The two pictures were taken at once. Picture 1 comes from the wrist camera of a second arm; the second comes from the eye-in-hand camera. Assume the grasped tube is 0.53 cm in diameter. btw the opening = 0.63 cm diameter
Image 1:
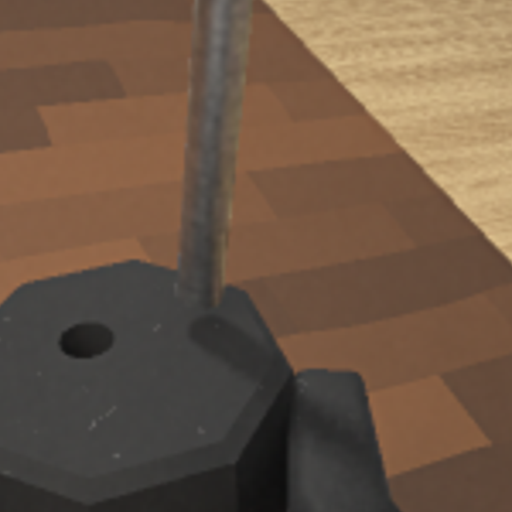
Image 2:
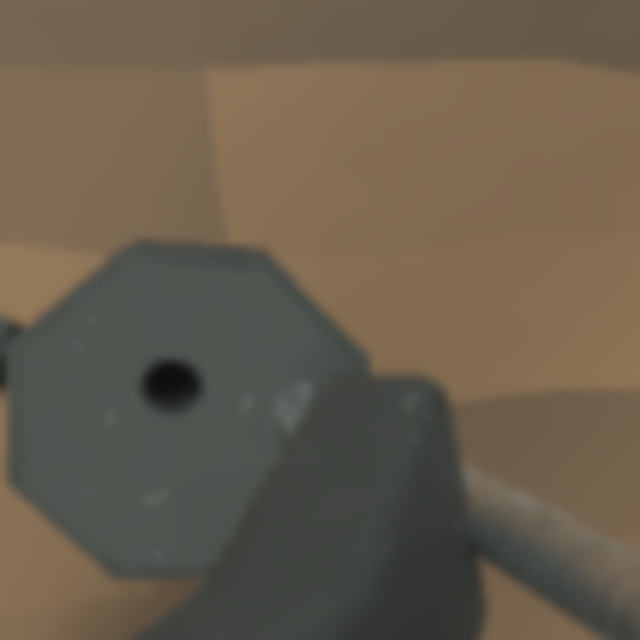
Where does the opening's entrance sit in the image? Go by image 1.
(86, 340)
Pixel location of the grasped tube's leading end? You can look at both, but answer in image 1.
(199, 294)
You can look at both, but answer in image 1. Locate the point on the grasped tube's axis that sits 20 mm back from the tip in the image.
(213, 130)
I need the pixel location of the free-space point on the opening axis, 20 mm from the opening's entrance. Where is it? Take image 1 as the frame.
(57, 186)
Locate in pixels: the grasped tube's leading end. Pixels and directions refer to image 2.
(300, 407)
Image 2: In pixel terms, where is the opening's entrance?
(171, 386)
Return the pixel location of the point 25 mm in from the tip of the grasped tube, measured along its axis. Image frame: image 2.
(347, 435)
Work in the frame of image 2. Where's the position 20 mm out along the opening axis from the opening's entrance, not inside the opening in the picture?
(165, 406)
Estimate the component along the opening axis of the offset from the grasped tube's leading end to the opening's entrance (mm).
3.9 mm
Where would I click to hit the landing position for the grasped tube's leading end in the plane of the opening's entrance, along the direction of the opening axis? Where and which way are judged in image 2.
(299, 404)
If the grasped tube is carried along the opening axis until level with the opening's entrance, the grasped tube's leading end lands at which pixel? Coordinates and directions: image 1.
(201, 321)
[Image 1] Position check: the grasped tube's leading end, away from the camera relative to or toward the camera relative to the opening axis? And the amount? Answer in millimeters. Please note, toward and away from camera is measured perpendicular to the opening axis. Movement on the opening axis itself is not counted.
Away, 1.1 mm
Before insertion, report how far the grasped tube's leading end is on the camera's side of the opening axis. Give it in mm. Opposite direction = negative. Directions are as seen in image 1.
-1.1
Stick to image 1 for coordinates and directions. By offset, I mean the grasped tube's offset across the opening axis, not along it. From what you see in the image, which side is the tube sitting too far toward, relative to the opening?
The right
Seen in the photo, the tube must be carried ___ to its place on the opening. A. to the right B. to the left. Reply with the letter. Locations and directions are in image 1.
B
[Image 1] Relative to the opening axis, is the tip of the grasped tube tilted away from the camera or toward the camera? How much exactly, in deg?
Toward, 2°
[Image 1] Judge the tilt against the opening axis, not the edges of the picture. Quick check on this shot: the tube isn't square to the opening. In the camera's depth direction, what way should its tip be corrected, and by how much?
Away from the camera, 2°
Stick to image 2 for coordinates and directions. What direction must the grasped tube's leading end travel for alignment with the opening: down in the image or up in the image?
Up
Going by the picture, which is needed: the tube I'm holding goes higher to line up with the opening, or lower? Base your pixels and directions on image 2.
higher
